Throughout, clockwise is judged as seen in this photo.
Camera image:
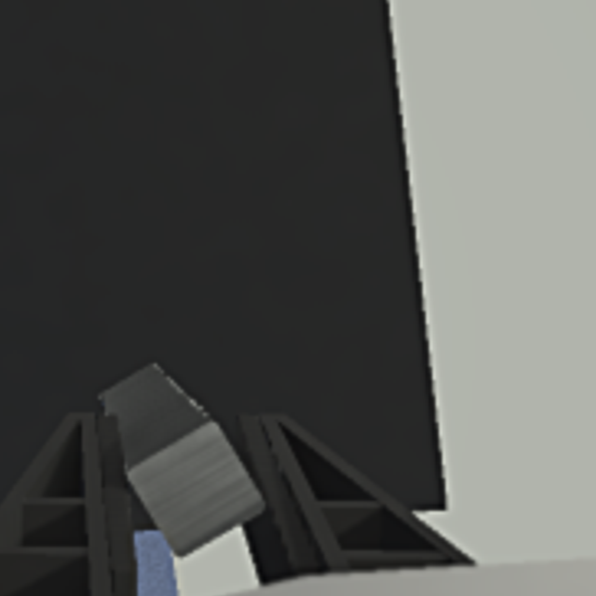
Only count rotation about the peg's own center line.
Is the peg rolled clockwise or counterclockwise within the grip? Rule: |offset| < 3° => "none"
Counterclockwise
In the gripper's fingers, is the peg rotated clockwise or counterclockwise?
Counterclockwise
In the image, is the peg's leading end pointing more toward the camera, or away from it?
Away
